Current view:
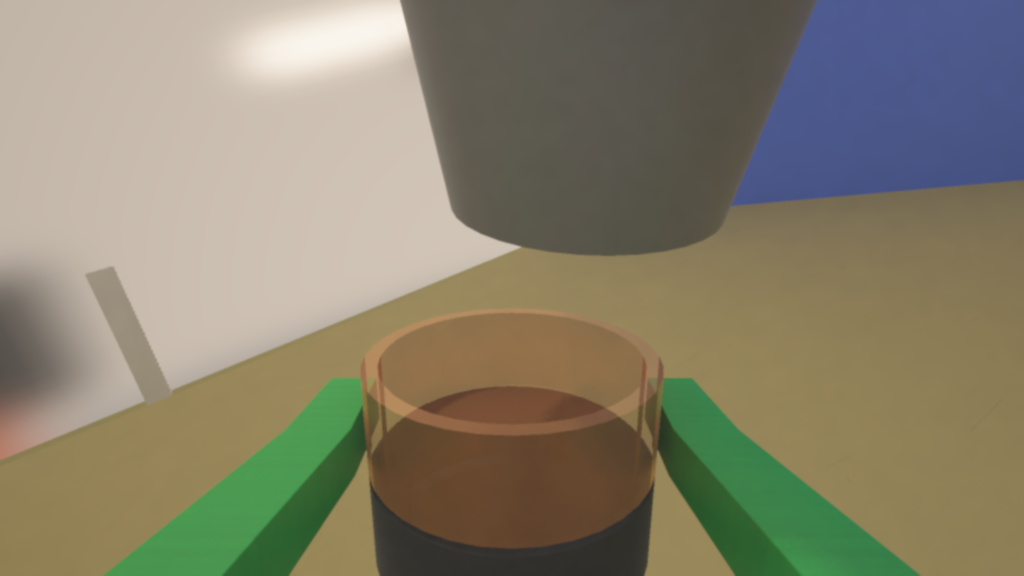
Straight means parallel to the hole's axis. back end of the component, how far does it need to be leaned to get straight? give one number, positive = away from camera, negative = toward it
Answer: +10°
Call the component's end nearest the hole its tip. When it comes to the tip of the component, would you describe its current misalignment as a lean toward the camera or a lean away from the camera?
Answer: Away
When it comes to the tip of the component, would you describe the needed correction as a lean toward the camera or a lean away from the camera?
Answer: Toward
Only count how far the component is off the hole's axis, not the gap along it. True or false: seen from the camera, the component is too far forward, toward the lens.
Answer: False
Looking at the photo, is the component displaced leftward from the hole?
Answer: No
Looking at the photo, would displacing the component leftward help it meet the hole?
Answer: Yes
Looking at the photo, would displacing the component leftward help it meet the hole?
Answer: Yes
